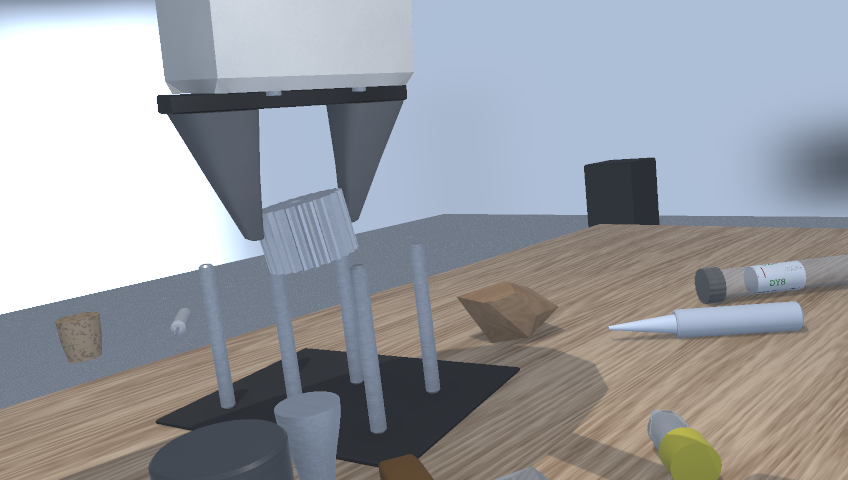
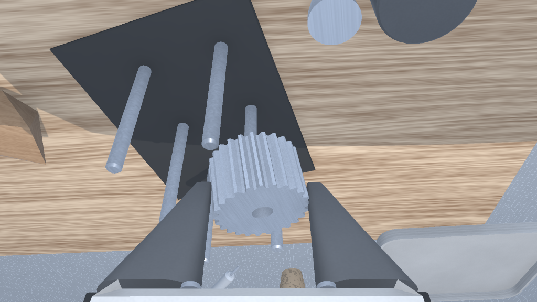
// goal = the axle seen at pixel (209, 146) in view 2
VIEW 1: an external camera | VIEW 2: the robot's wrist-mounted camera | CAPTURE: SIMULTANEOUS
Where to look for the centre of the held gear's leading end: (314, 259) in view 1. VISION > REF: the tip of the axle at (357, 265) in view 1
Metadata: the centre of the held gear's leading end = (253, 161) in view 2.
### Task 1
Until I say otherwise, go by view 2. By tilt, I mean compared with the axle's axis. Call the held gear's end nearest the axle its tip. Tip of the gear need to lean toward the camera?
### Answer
No
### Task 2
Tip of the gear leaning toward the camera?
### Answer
Yes
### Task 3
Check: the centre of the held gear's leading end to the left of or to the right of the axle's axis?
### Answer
right
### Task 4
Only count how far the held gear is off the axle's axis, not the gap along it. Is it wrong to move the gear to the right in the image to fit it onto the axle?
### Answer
Yes
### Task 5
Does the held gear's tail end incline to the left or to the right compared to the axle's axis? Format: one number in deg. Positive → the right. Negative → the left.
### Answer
9
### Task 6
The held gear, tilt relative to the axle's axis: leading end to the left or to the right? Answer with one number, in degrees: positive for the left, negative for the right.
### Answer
9
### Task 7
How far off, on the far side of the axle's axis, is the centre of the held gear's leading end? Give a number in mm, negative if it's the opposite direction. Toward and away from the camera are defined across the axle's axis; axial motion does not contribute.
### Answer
1.0
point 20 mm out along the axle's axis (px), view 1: (351, 215)
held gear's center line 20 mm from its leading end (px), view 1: (299, 209)
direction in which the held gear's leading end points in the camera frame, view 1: [0.26, 0.95, 0.19]
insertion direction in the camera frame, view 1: [0.11, 0.98, 0.15]
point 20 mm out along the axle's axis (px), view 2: (205, 186)
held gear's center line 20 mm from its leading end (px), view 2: (261, 204)
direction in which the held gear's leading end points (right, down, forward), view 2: [-0.16, -0.77, 0.62]
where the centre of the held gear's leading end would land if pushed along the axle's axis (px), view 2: (253, 150)
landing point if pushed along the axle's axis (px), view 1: (316, 273)
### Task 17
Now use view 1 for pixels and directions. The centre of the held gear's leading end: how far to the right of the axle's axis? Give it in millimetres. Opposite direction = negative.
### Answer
-16.3
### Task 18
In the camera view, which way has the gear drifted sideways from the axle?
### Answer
To the left
